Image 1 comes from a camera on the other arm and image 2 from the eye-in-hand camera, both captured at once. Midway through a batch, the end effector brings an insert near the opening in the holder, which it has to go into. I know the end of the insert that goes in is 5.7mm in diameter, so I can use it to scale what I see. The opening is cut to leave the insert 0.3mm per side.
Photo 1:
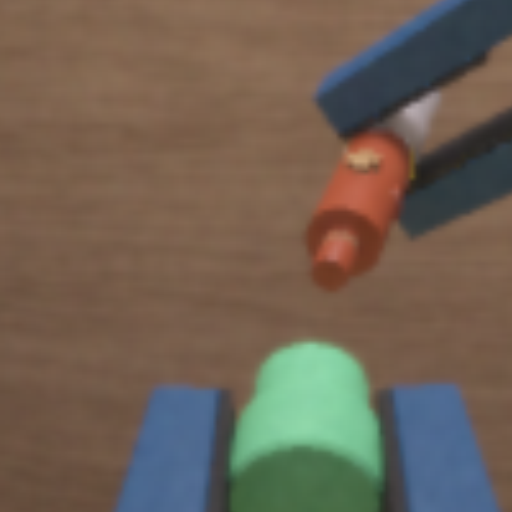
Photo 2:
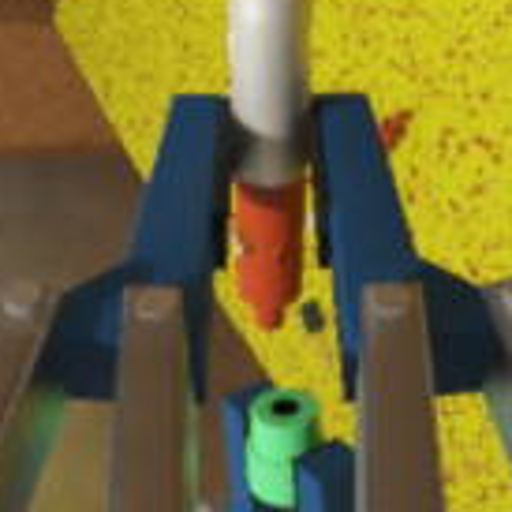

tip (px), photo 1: x=328, y=275
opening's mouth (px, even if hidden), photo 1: x=311, y=390
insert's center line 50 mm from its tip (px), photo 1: x=389, y=138
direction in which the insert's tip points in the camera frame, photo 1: [-0.24, 0.33, -0.91]
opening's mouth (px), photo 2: x=285, y=407
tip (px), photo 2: x=269, y=321
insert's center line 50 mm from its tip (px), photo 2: x=271, y=112
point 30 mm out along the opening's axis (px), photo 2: x=279, y=295
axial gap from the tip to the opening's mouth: 26 mm
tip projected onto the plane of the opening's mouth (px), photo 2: x=275, y=417
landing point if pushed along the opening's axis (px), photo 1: x=324, y=366

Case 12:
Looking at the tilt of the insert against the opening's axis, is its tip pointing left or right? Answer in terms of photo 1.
left

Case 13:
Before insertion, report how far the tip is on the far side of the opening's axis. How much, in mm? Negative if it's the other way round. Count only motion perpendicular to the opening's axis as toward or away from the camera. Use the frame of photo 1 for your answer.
-4

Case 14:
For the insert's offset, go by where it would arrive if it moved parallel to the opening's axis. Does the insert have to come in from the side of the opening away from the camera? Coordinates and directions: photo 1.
No

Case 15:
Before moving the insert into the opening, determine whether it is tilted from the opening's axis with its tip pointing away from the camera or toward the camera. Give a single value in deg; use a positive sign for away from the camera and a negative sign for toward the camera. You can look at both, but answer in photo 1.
5.4

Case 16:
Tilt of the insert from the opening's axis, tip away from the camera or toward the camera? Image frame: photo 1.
away

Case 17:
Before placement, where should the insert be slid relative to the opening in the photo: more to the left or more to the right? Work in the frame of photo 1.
It should be slid more to the left.

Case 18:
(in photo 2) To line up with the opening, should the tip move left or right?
right
